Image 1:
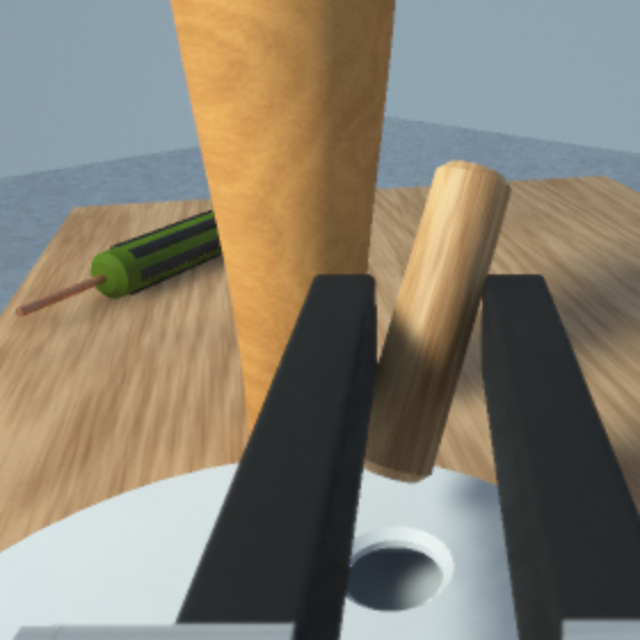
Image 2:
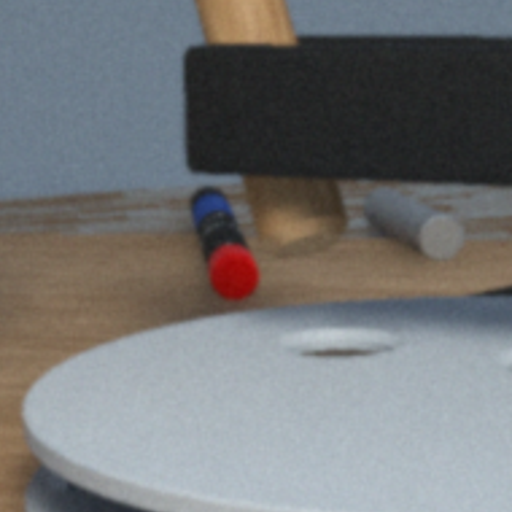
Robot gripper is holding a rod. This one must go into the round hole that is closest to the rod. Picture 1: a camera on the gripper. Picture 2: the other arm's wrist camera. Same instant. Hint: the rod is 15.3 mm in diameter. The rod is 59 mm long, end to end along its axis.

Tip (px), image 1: (388, 473)
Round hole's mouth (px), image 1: (393, 566)
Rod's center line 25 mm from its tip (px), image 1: (427, 339)
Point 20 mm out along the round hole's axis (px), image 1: (392, 469)
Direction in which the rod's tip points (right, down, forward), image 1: [-0.28, 0.94, -0.17]
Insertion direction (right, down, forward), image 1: [0.00, 0.96, 0.26]
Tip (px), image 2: (307, 245)
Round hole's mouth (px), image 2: (339, 342)
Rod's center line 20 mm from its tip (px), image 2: (277, 136)
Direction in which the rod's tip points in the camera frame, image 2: [0.27, 0.90, -0.34]
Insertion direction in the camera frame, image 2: [0.01, 1.00, 0.09]
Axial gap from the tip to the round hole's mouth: 16 mm
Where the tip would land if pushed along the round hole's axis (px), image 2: (309, 341)
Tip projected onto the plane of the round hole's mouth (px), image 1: (389, 547)
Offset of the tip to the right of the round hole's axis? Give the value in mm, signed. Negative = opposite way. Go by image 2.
-5
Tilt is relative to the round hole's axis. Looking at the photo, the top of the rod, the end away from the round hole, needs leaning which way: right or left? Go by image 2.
right
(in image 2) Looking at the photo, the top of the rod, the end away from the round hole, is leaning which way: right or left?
left
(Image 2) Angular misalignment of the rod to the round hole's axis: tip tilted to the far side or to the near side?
Near side
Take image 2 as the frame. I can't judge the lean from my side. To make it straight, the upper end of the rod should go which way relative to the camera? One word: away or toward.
toward
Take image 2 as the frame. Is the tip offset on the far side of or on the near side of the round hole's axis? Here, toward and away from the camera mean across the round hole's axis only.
Far side
